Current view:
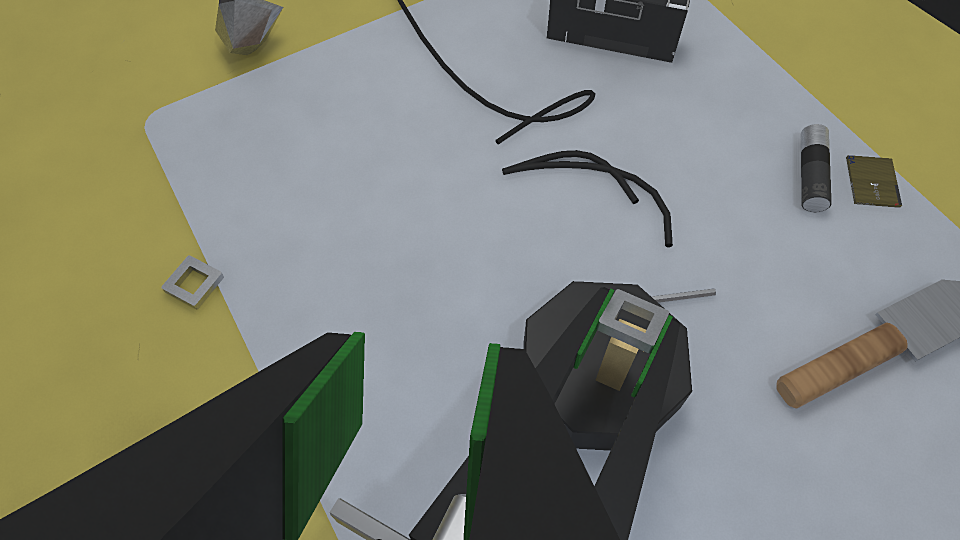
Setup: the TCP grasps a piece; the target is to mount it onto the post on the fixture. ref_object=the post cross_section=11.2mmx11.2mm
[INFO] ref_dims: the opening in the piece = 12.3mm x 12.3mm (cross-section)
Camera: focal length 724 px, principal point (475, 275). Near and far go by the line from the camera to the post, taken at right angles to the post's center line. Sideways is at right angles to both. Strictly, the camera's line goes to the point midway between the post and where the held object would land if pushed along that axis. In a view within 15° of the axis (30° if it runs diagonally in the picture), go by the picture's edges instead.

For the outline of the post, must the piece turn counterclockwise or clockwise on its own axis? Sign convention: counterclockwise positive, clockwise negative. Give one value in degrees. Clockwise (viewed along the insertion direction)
2.4

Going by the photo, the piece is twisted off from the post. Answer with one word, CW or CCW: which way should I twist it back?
CCW

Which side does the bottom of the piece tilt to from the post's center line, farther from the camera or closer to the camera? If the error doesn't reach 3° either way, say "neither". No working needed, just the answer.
closer

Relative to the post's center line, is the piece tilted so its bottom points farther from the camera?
no

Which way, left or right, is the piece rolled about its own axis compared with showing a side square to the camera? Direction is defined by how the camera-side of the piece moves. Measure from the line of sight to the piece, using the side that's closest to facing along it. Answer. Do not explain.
left

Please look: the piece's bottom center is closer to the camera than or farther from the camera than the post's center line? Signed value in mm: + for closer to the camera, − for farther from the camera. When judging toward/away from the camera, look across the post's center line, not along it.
-2.1
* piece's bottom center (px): (631, 324)
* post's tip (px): (627, 335)
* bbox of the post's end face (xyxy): [609, 318, 646, 353]
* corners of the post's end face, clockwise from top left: (619, 318), (646, 329), (636, 353), (609, 342)
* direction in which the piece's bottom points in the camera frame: [-0.13, 0.74, 0.66]
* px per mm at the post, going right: 2.6
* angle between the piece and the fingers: 109.9°
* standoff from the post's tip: 5.8 mm
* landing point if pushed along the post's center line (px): (628, 331)
